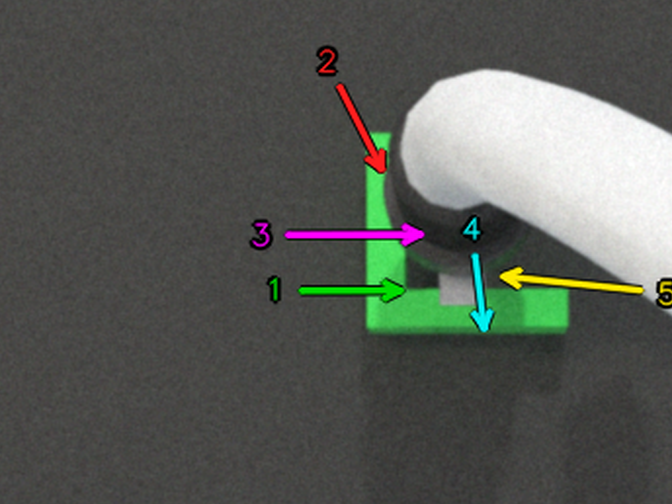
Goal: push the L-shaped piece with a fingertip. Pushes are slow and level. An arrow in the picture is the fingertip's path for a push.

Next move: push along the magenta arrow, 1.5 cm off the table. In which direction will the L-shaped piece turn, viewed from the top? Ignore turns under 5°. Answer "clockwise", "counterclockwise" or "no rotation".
clockwise
